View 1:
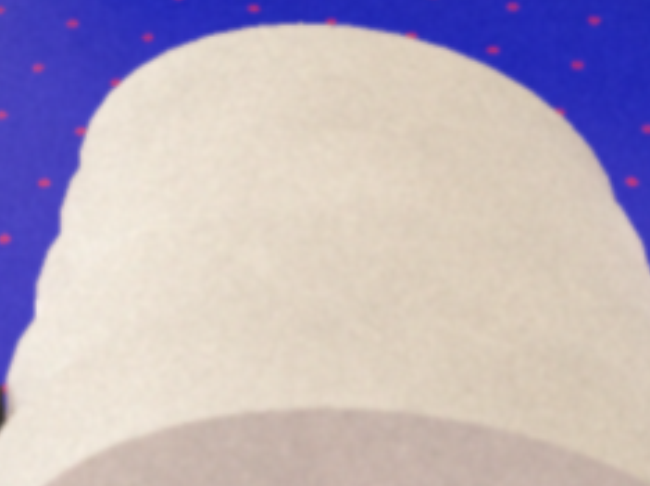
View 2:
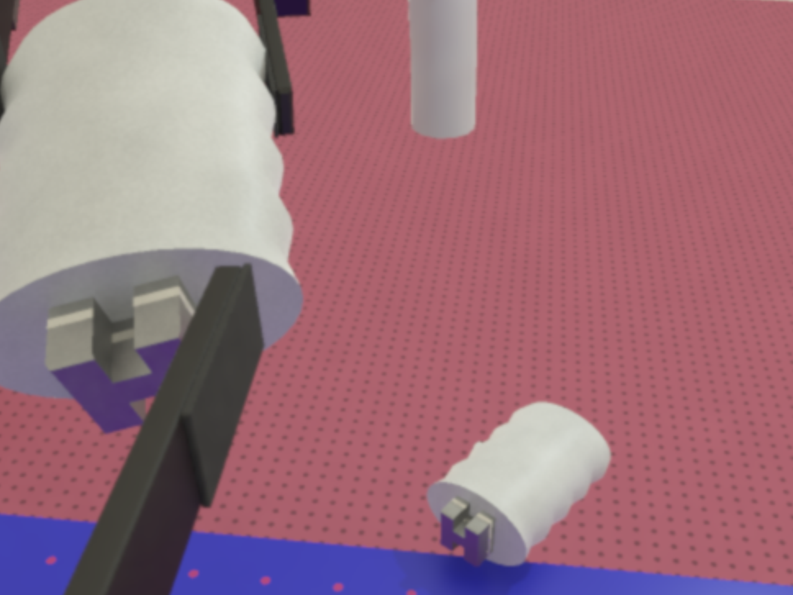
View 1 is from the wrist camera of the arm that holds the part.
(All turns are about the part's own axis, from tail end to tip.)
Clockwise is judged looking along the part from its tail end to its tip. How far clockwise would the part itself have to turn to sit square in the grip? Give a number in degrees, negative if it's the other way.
-13.7

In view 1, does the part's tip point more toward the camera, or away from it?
Away
